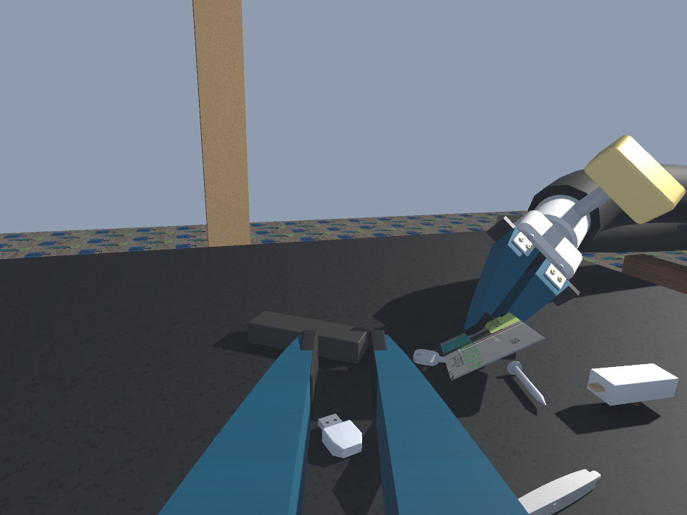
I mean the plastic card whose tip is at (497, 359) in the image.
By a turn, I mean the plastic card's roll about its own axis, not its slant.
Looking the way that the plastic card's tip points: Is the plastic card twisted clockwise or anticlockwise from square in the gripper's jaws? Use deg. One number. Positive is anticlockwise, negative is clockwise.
16
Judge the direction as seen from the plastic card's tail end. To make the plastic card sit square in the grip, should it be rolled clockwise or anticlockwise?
clockwise
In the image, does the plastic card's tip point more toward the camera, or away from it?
toward
